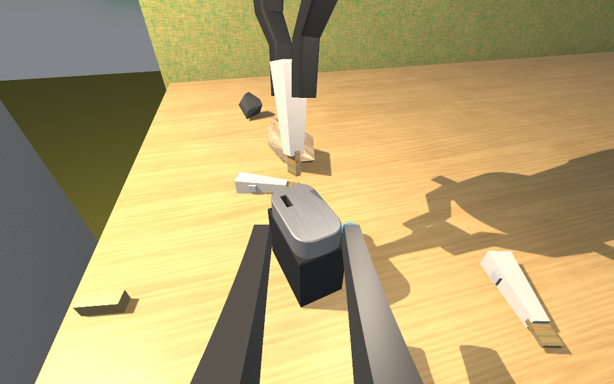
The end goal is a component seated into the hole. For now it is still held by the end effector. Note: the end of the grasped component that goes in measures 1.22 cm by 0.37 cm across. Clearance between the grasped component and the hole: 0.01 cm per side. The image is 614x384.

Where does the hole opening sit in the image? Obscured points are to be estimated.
(286, 200)
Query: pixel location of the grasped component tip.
(294, 173)
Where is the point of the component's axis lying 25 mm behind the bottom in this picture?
(292, 136)
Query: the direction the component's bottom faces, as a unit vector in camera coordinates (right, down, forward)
[0.03, 0.93, 0.38]
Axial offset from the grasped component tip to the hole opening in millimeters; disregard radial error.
18 mm
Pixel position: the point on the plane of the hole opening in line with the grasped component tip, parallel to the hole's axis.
(294, 195)
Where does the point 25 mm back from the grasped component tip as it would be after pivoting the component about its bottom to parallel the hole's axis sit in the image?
(293, 140)
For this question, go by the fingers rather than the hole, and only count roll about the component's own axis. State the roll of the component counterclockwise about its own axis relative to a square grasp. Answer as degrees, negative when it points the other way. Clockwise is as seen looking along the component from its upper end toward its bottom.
0
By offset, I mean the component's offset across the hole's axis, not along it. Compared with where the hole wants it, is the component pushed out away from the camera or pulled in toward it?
Pushed out
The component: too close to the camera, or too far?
Too far
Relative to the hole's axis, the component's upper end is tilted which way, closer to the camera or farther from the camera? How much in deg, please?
16 deg farther
